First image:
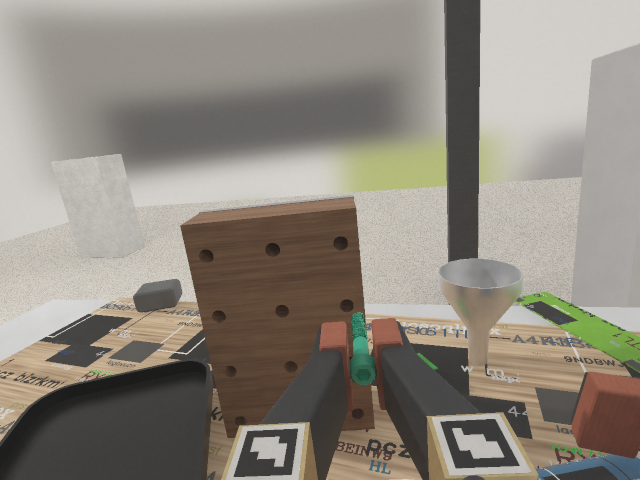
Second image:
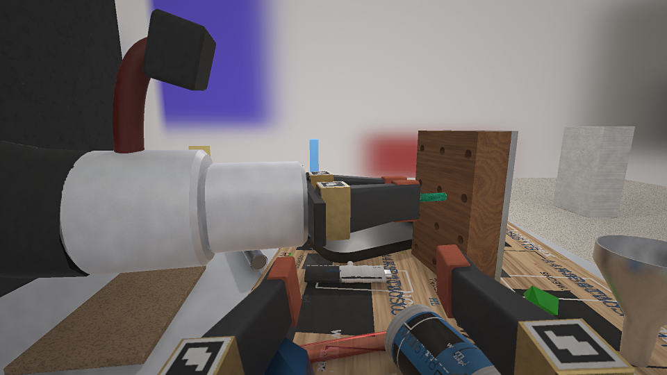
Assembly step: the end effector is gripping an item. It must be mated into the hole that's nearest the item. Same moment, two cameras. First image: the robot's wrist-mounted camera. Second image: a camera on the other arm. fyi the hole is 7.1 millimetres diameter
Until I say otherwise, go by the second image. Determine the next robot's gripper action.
Shift the item 2.0 mm toward the bottom of the picture and 5.4 mm away from the viewer. Then guide it straight in.
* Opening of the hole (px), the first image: [346, 305]
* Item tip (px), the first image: [358, 318]
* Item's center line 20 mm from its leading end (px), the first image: [360, 343]
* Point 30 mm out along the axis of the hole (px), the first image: [349, 338]
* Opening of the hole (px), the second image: [464, 198]
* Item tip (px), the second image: [444, 196]
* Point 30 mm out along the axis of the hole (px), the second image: [427, 200]
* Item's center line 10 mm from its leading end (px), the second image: [431, 197]
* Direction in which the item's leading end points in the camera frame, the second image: [0.98, -0.04, 0.20]
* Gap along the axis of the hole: 19.5 mm
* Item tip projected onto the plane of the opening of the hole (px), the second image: [468, 195]
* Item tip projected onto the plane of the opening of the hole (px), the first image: [355, 298]
